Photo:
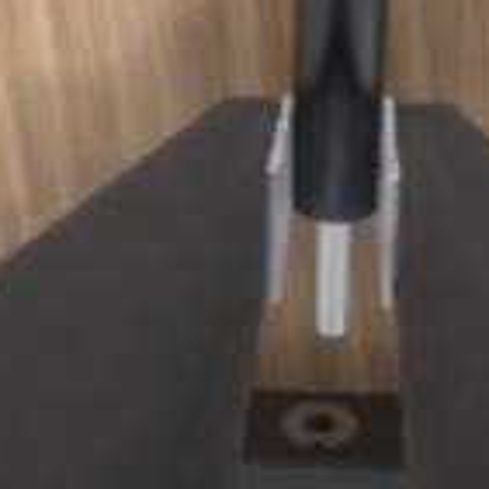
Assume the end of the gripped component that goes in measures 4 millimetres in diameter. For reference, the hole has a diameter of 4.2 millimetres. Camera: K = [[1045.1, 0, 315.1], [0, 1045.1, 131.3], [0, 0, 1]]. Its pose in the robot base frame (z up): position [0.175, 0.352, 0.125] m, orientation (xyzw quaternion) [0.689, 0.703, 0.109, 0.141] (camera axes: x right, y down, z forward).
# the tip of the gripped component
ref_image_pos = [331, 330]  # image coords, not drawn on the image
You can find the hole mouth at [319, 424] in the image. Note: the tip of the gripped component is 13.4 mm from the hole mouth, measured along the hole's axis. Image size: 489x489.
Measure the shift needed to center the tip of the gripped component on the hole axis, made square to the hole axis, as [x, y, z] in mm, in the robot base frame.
[0.0, -1.2, 0.8]
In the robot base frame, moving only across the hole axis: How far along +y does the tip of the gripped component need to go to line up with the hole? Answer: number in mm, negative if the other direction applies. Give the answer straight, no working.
-1
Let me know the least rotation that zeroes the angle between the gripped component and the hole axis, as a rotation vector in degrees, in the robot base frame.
[0, -3, 0]
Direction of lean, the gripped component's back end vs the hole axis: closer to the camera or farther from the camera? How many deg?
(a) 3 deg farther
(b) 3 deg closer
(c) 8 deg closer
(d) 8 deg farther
b
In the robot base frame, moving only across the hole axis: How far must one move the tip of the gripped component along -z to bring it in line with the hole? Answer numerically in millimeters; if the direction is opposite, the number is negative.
-1
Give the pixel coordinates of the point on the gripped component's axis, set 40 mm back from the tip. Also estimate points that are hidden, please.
[340, 24]
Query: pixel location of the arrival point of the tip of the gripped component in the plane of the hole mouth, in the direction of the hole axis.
[329, 420]
